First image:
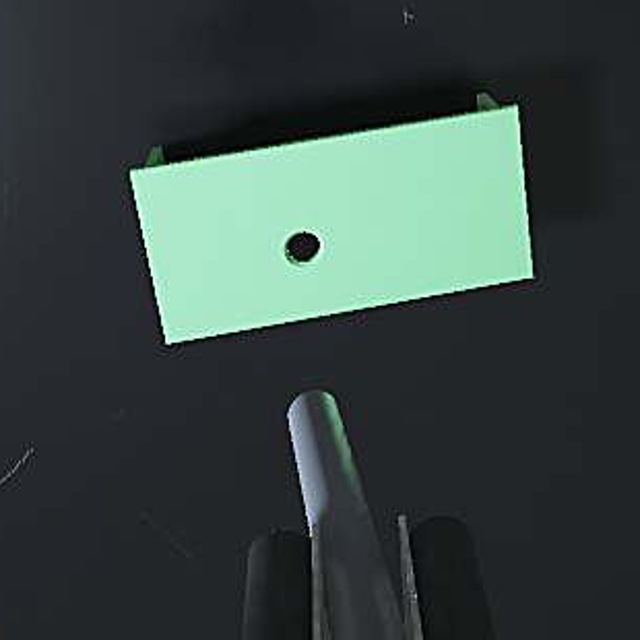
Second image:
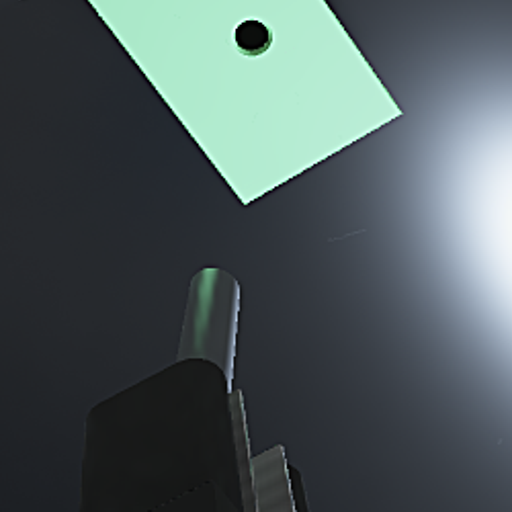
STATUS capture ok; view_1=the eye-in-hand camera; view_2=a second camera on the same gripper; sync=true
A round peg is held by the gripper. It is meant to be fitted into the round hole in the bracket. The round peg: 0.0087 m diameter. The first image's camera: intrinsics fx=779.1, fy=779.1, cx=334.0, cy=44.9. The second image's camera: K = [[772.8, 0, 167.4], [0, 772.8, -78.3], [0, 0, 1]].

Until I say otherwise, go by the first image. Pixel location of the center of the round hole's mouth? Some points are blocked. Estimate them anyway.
(303, 248)
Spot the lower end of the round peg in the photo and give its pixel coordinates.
(312, 411)
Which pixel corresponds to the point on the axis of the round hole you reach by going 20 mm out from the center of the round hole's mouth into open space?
(308, 284)
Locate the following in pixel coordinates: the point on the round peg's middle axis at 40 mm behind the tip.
(360, 605)
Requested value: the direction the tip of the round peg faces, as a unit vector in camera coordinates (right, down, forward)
[-0.17, -0.14, 0.97]
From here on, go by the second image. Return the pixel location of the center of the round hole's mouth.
(251, 37)
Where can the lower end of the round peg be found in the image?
(215, 287)
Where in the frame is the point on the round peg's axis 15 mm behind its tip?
(206, 351)
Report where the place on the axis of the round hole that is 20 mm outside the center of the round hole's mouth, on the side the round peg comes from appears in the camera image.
(256, 67)
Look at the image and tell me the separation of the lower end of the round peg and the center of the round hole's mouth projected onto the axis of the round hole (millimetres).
88 mm
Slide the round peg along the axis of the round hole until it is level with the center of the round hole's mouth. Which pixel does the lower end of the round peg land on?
(211, 68)
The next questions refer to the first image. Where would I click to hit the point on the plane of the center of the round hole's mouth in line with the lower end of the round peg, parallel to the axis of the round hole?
(290, 201)
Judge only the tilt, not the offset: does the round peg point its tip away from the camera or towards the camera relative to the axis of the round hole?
away
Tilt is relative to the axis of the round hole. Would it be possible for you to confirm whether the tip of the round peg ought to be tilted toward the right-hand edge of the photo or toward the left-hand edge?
It ought to be tilted toward the right-hand edge.
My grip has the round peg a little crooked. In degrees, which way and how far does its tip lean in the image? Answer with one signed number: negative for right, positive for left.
5°
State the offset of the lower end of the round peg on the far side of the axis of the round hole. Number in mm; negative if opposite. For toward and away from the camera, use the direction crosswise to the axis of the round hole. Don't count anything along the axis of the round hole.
-15
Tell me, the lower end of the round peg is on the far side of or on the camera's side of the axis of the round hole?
camera's side
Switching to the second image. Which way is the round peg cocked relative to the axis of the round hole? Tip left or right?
right
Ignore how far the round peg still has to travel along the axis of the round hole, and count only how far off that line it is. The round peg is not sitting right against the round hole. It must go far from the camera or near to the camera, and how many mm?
Near to the camera, by 9 mm.
